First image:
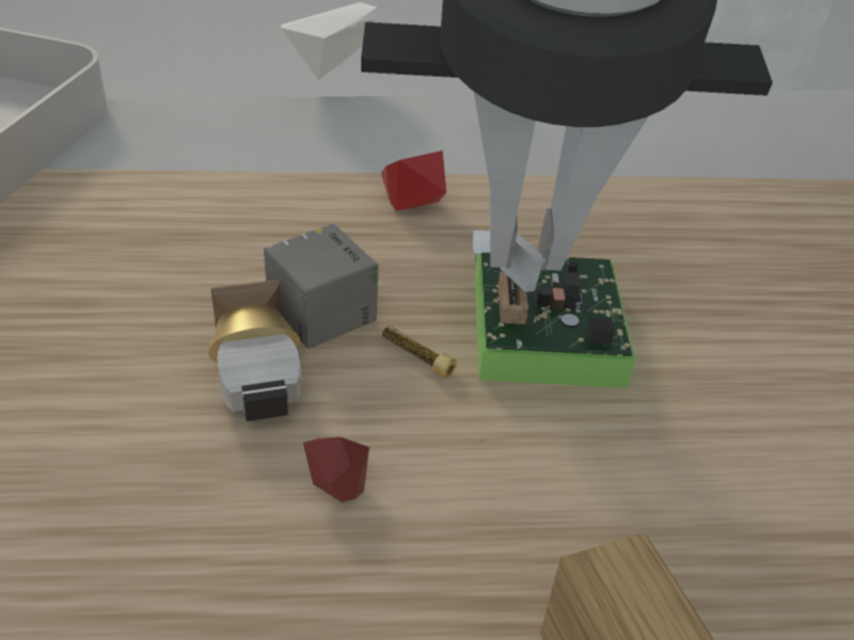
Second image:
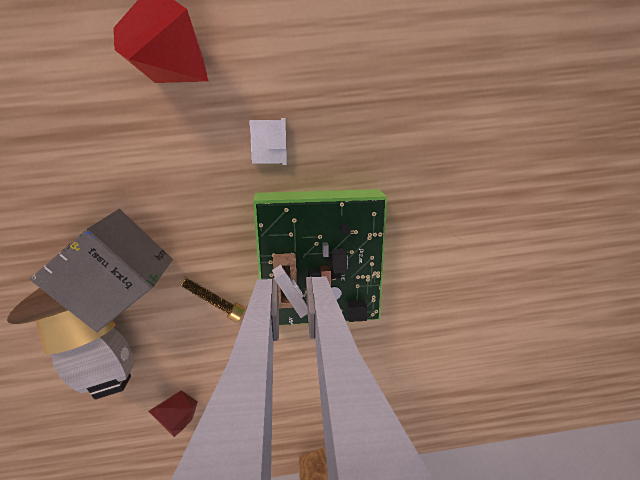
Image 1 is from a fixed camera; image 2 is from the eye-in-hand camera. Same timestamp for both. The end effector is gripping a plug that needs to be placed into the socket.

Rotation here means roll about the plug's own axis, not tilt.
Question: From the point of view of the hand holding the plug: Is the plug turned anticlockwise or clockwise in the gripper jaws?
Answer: anticlockwise

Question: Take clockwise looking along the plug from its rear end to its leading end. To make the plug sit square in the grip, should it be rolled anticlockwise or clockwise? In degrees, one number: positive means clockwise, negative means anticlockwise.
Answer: 30

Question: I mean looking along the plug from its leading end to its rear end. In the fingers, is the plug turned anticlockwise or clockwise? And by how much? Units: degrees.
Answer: clockwise, 30°
